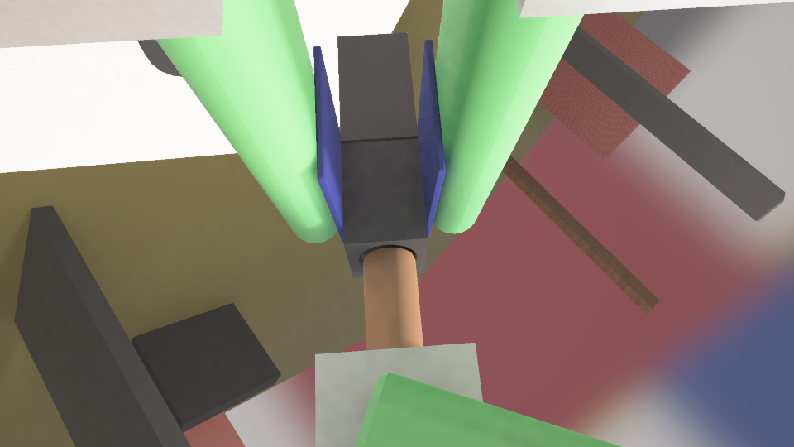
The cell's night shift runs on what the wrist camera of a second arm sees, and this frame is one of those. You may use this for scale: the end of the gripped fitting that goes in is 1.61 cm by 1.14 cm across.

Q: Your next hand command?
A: It's lined up and straight, so push it straight in.

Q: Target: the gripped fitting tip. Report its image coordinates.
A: (388, 260)

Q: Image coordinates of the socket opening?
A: (387, 259)

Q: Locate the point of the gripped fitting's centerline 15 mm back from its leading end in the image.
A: (393, 329)

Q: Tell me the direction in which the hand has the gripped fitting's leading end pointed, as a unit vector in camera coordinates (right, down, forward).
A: [-0.07, -0.91, 0.41]

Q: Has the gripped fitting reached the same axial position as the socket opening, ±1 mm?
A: yes

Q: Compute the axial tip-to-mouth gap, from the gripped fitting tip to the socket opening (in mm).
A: 0

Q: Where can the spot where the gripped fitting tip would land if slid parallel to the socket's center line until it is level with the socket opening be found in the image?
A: (388, 259)

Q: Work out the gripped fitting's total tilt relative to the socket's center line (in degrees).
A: 0
